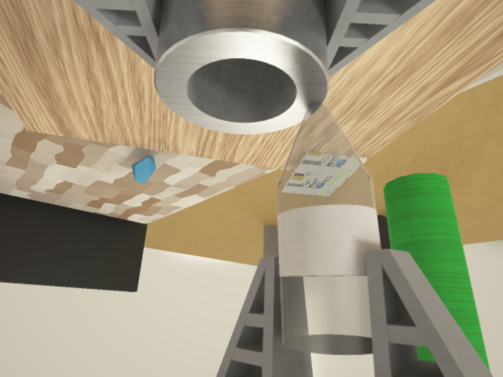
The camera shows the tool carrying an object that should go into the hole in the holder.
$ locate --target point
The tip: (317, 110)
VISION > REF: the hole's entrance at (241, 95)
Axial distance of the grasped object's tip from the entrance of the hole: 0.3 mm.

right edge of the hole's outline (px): (296, 93)
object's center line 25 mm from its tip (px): (325, 214)
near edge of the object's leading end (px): (318, 104)
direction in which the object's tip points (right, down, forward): [-0.01, -0.96, 0.27]
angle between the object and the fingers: 0°
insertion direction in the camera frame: [0.02, -0.95, 0.30]
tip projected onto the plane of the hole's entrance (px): (317, 109)
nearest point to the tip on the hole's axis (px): (241, 96)

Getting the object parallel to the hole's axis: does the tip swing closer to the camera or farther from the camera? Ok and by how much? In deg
2° farther

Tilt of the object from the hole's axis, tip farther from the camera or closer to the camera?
closer

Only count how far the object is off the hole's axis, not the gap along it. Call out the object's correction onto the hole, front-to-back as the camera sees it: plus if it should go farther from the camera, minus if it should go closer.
-7 mm

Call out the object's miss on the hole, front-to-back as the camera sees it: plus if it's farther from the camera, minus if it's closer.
+7 mm

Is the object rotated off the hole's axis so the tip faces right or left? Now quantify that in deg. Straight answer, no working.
2° left
